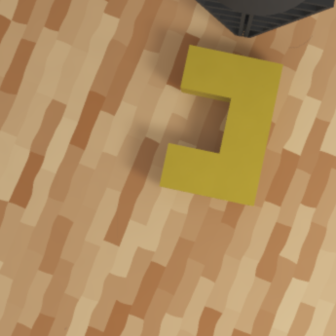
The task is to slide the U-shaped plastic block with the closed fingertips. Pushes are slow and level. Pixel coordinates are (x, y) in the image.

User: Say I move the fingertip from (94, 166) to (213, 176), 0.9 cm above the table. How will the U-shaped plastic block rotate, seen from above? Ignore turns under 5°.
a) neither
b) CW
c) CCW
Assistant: c
